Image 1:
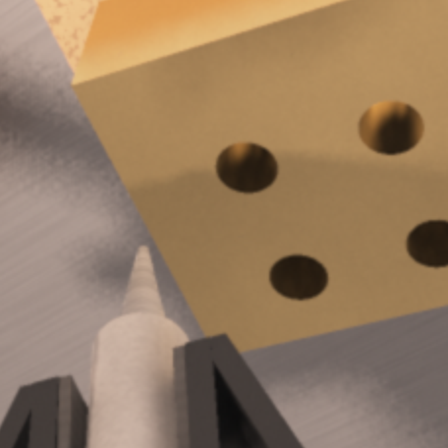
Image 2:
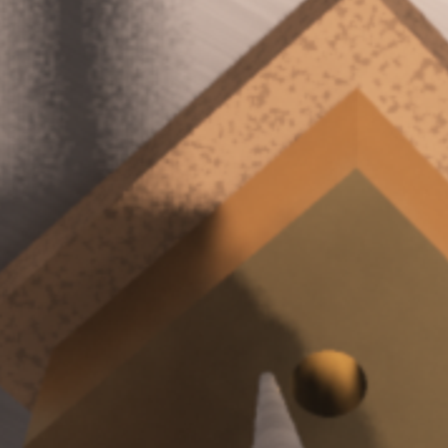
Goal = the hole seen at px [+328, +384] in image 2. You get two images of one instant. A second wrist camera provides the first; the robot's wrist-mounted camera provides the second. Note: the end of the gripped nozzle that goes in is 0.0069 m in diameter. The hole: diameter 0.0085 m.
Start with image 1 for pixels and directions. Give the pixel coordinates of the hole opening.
[246, 168]

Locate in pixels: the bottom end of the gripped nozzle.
[143, 250]

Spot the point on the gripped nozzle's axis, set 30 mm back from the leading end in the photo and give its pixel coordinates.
[140, 403]

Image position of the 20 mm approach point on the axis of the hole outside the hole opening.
[233, 261]

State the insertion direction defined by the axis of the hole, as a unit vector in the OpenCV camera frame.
[0.13, -0.61, 0.78]

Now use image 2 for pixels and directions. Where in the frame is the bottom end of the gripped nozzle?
[266, 378]

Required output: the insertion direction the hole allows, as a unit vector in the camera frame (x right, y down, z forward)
[0.03, -0.49, 0.87]

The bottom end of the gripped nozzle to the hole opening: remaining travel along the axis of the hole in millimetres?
16.8 mm

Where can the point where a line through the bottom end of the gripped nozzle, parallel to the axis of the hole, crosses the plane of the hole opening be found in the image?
[273, 300]

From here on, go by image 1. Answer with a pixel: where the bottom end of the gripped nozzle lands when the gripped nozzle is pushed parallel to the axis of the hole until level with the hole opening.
[160, 174]

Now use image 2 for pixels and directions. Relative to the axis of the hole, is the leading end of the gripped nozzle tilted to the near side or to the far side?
near side

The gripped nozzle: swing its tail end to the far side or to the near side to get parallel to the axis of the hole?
near side

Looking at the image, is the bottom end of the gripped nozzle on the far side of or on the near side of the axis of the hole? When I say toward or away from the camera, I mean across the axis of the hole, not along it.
near side
